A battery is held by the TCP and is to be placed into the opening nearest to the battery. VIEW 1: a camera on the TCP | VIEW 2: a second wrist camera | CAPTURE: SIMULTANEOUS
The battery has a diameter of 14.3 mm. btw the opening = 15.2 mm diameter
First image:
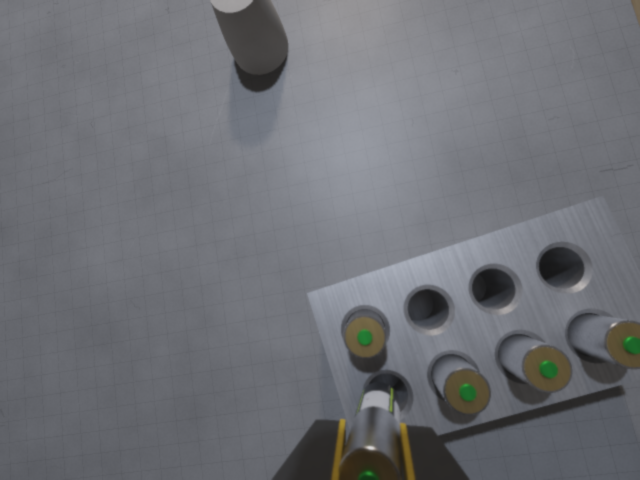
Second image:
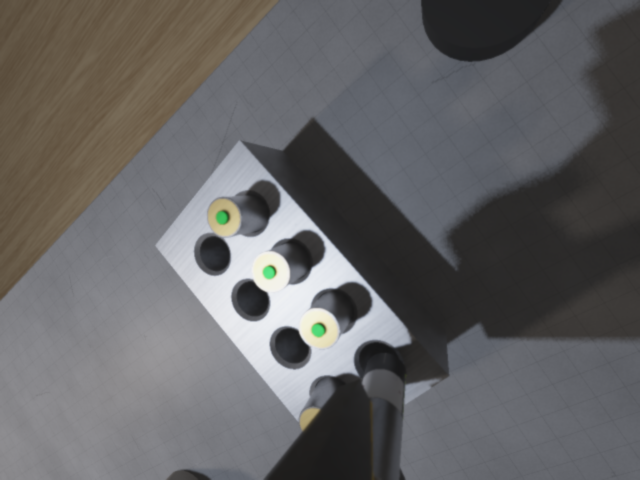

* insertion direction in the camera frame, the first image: [0.14, 0.12, 0.98]
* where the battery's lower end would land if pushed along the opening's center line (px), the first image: (379, 401)
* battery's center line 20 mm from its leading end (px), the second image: (379, 407)
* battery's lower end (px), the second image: (386, 370)
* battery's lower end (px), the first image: (379, 401)

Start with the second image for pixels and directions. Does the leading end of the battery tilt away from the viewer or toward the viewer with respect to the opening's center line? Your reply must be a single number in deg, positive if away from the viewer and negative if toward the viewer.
-3

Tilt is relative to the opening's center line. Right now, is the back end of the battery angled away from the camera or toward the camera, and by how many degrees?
Away from the camera, 3 degrees

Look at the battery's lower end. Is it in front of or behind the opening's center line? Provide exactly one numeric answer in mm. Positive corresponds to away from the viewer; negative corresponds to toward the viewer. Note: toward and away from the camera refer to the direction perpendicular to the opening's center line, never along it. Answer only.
0.9

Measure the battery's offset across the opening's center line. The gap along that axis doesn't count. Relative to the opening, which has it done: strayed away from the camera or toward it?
away
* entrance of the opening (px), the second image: (378, 363)
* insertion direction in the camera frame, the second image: [0.32, -0.15, 0.94]
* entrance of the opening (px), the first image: (387, 395)
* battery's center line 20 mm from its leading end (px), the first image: (376, 424)
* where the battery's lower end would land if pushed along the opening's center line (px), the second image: (386, 369)
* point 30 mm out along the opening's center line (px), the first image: (393, 432)
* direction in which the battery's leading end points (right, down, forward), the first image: [0.22, 0.11, 0.97]
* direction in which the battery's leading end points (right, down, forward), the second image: [0.28, -0.22, 0.93]
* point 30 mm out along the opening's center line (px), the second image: (361, 415)

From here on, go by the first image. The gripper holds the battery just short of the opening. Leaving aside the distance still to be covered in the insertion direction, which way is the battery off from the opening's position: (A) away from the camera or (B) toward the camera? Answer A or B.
A

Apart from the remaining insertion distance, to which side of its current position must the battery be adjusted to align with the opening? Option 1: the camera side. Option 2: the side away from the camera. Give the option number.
1
